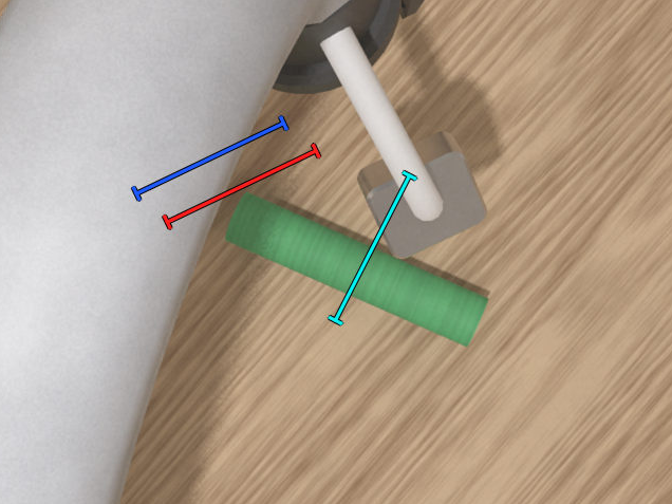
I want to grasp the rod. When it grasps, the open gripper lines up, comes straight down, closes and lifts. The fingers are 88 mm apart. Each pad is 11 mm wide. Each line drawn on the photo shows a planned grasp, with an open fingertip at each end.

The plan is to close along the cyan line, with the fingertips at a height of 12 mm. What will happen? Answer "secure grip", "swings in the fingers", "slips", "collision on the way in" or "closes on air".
secure grip
